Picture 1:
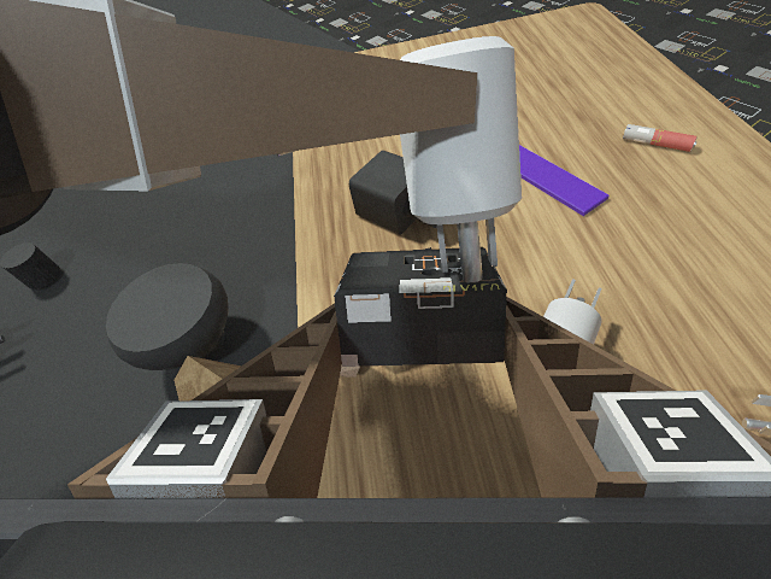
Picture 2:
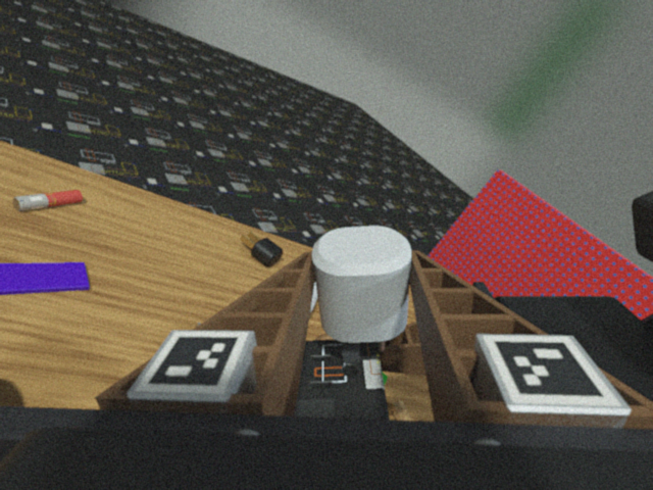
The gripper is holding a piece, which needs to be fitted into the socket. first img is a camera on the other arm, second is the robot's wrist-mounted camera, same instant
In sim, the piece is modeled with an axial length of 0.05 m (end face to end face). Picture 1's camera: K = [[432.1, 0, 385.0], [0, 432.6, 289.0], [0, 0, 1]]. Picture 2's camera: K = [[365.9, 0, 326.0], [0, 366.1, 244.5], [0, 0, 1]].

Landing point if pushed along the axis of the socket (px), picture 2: [364, 350]
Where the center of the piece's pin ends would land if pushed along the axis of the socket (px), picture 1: [470, 278]
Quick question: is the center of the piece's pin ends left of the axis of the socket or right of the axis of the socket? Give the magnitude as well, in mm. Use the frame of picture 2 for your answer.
11.7 mm right
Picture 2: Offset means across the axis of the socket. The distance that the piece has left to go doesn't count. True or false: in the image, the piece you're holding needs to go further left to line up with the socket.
True
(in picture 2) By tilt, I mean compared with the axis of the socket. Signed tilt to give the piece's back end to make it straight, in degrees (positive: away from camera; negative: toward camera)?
+5.6°
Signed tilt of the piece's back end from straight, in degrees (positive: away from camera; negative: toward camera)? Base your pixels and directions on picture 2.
-5.6°
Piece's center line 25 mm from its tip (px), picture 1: [460, 173]
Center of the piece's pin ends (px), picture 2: [364, 348]
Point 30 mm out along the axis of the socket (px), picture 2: [330, 307]
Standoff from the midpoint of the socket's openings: 1.5 mm
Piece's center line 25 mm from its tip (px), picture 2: [362, 302]
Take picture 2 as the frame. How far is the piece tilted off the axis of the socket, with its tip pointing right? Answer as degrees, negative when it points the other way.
1.6
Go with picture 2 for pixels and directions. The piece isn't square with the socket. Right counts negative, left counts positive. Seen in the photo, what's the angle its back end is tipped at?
1.6°
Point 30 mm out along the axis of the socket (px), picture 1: [428, 154]
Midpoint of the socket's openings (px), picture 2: [334, 370]
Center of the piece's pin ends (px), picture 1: [470, 272]
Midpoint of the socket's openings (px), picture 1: [431, 264]
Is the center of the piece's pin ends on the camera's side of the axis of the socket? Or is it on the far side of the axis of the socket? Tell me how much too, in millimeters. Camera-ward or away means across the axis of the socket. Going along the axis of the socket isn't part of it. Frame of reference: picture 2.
10.0 mm to the far side
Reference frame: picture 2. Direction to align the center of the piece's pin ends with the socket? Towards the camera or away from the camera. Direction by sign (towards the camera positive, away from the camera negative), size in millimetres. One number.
10.0
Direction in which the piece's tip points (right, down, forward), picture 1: [0.16, 0.93, 0.34]
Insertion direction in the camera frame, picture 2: [0.05, 0.87, 0.49]
